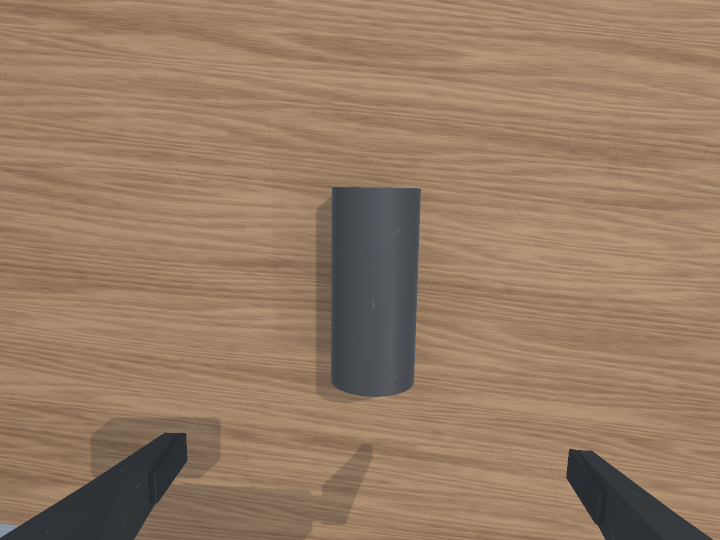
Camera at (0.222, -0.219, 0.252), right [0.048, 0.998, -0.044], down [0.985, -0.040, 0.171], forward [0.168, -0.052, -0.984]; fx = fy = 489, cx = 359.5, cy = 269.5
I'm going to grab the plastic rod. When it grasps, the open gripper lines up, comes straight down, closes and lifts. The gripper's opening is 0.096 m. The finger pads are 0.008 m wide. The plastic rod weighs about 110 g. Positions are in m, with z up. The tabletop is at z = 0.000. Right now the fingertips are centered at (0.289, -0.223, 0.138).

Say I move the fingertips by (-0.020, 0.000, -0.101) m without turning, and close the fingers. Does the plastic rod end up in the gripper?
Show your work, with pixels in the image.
Open fingertips: (270, 288) and (484, 294)
Their height above the table: 0.037 m
Way in: clear.
The fingers overlap it by 0.004 m from their tips.
They meet a corner or a slope.
That's too steep for friction to hold.
Answer: No.

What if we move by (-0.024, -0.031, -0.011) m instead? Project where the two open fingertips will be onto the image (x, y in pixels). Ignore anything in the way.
(82, 347) and (434, 360)

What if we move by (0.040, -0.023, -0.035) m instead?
(175, 501) and (456, 515)

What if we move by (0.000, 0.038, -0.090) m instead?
(354, 335) and (579, 342)

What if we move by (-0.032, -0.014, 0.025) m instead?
(50, 364) and (546, 383)

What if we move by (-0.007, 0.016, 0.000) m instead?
(246, 417) and (634, 433)

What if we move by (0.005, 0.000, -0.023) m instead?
(218, 421) and (538, 434)

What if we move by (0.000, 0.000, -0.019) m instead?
(213, 411) and (541, 425)
